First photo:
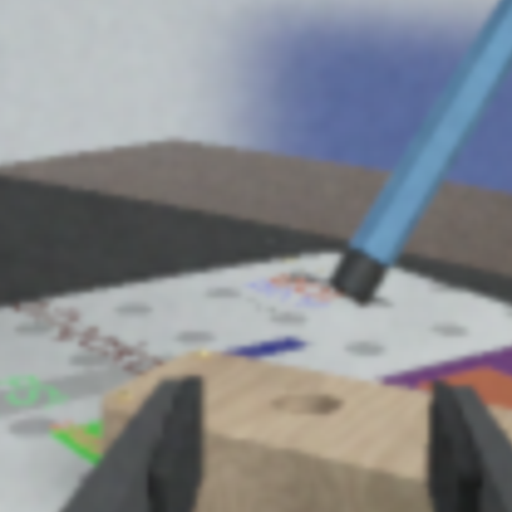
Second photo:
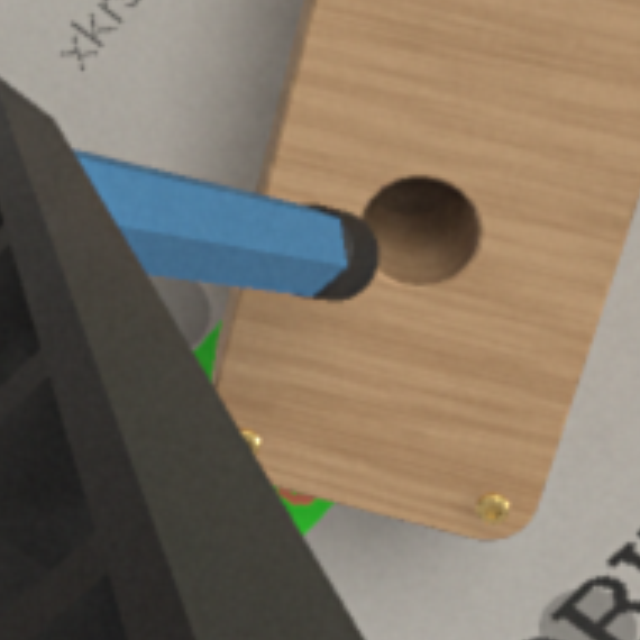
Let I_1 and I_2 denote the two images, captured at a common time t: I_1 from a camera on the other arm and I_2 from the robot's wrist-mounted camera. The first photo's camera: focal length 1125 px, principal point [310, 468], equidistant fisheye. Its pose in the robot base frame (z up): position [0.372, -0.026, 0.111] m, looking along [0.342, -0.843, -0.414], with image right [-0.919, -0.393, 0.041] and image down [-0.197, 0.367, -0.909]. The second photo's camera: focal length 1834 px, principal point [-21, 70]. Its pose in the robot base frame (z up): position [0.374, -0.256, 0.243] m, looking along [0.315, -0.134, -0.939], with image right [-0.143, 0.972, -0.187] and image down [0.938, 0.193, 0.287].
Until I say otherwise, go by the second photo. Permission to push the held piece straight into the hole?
Not yet. Tilt the held piece's tail end 20° right and 27° farther from the camera, pivoting on its leading end. Shift the held piece 9.4 mm right and 5.9 mm farther from the camera. Then guide it straight in.
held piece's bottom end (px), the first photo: [345, 296]
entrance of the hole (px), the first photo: [307, 402]
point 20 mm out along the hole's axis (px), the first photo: [311, 311]
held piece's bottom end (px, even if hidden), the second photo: [338, 256]
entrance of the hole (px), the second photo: [419, 233]
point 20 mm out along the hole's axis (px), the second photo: [425, 298]
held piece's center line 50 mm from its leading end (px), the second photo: [134, 217]
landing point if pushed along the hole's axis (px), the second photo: [339, 190]
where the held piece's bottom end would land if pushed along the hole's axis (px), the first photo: [340, 389]
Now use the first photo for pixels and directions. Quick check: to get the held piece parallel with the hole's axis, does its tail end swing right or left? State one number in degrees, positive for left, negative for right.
28
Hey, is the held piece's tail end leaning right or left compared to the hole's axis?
right
